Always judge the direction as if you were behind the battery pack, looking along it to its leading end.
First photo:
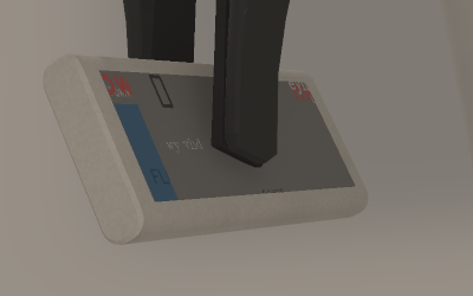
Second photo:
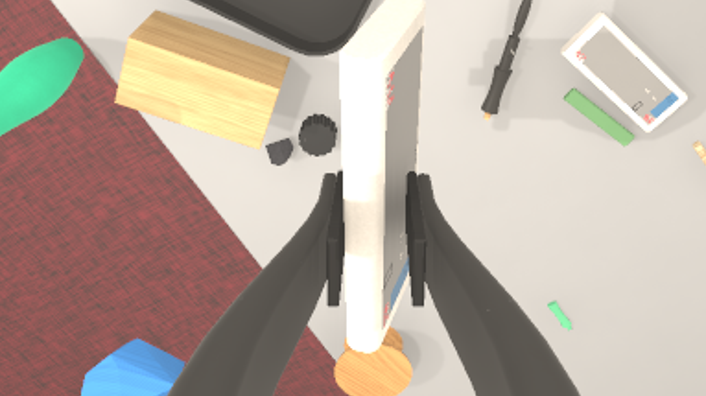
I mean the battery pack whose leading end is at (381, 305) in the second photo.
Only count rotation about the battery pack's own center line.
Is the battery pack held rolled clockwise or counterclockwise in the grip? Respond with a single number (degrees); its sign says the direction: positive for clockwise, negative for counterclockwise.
19
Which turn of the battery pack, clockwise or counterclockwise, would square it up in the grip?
Counterclockwise
